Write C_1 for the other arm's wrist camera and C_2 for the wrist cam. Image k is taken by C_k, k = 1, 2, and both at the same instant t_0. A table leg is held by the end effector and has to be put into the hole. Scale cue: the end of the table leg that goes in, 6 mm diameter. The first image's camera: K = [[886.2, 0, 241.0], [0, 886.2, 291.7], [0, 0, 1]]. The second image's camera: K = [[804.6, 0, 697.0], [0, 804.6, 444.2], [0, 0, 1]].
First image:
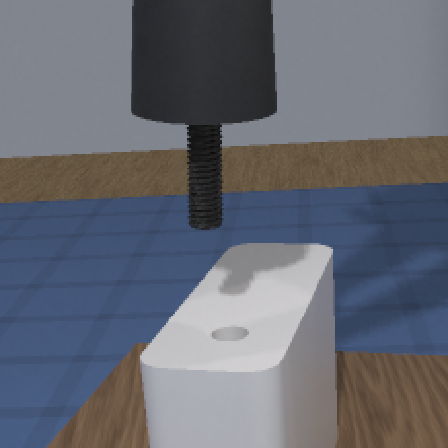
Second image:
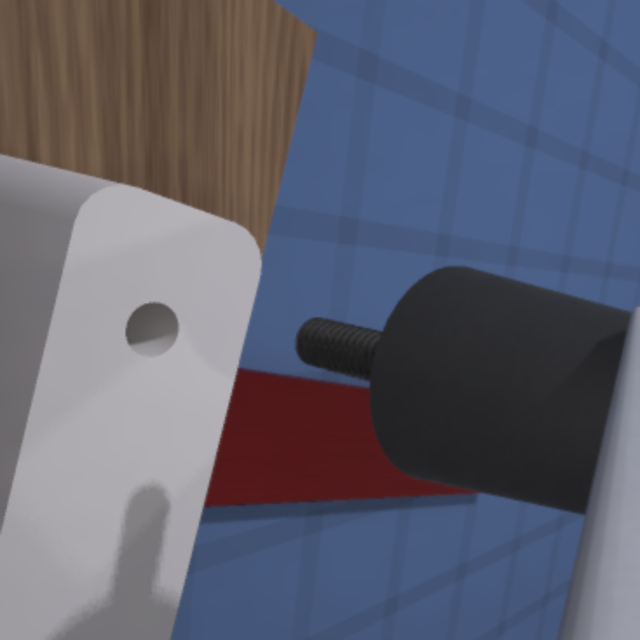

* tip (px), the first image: (205, 224)
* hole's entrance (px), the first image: (230, 333)
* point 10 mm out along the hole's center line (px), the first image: (226, 282)
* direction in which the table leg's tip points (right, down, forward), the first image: [0.00, 0.92, 0.39]
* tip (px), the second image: (314, 341)
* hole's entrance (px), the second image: (153, 329)
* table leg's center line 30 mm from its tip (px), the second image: (530, 394)
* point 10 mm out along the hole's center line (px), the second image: (215, 348)
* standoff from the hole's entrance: 22 mm
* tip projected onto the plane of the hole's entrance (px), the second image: (174, 300)
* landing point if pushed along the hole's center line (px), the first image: (214, 342)
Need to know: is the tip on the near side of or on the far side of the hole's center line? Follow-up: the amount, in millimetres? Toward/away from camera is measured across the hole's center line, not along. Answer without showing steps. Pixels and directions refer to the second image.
far side, 2 mm
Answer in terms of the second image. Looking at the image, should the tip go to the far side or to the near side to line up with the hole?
near side
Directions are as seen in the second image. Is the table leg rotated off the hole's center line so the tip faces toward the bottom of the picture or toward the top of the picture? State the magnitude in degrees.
down, 2 degrees
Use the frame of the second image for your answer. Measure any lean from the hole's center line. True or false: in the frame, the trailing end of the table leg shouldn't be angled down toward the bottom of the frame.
False
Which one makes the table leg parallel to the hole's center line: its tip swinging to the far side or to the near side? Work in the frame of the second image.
near side
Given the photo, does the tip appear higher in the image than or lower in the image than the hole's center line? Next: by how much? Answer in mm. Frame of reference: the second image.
higher, 4 mm
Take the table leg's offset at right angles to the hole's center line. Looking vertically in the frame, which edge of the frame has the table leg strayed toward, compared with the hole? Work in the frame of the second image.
The top edge
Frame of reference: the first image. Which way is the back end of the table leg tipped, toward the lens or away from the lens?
Toward the lens
